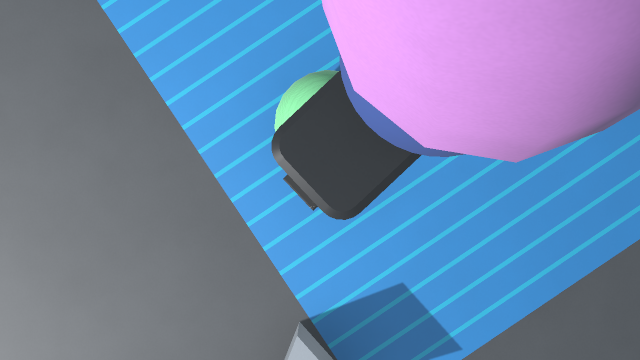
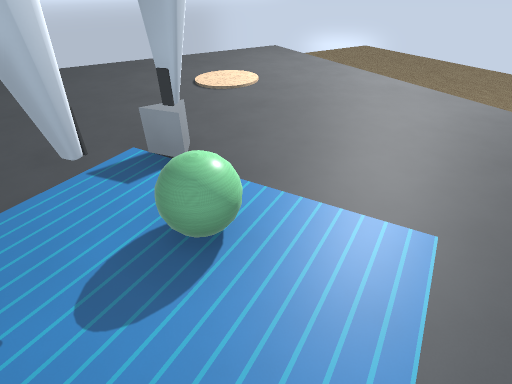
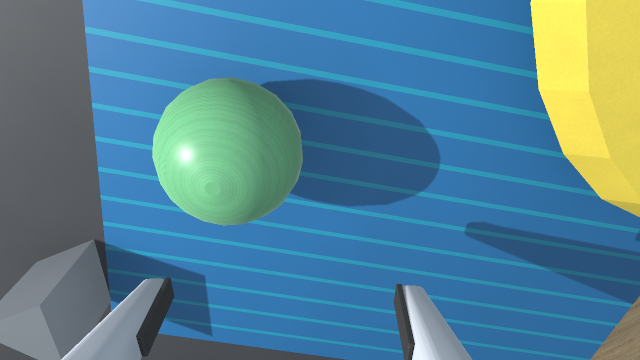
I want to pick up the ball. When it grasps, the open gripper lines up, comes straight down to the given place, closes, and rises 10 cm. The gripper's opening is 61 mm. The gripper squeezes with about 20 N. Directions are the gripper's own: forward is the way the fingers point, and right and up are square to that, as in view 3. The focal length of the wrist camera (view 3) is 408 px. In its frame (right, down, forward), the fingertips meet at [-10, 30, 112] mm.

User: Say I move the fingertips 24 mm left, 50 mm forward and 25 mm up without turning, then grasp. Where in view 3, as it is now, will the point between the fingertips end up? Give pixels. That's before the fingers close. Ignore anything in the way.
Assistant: [226, 132]

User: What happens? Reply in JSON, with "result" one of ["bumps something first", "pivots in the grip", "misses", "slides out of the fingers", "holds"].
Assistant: {"result": "holds"}

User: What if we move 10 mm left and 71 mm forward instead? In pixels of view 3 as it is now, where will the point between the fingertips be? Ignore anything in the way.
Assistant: [277, 169]
